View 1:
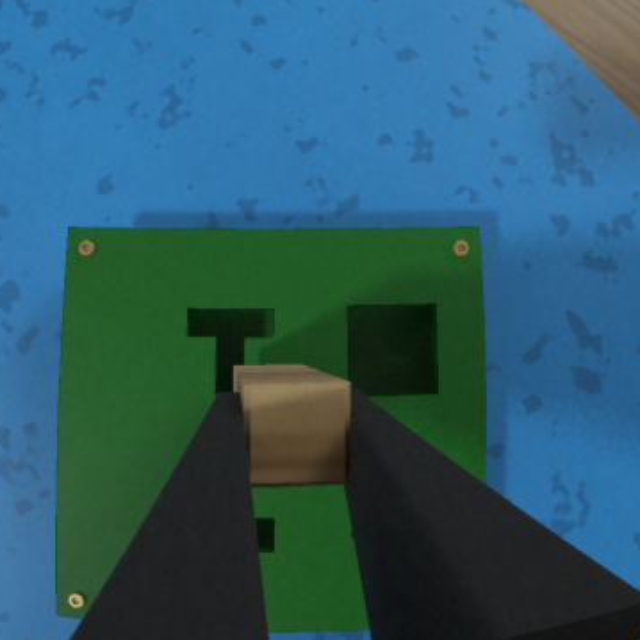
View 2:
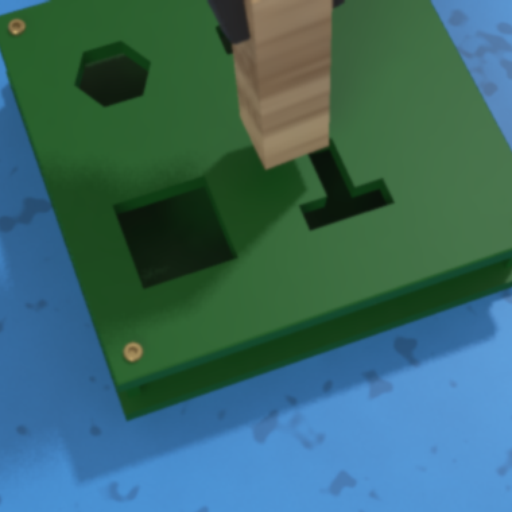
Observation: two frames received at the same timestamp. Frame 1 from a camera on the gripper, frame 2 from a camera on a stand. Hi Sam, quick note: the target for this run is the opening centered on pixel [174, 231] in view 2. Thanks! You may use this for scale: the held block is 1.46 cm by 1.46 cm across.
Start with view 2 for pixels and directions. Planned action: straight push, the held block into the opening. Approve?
Not yet. Swing the held block's rear end 5° right, pivoting on its tip. Shift the held block 23.2 mm left and 20.3 mm toward the camera. Then slide it straight in.
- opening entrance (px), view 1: [393, 350]
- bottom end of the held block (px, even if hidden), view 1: [267, 397]
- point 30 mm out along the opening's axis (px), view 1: [423, 345]
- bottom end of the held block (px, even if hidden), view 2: [284, 133]
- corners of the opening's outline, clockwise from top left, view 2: [112, 204], [204, 175], [238, 257], [143, 289]
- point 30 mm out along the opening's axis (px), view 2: [169, 160]
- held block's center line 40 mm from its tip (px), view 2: [278, 11]
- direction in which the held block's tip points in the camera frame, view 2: [0.09, 0.39, 0.92]
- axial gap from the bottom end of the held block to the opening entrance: 8.2 mm
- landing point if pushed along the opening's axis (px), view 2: [281, 152]
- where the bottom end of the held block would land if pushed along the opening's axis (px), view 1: [267, 396]
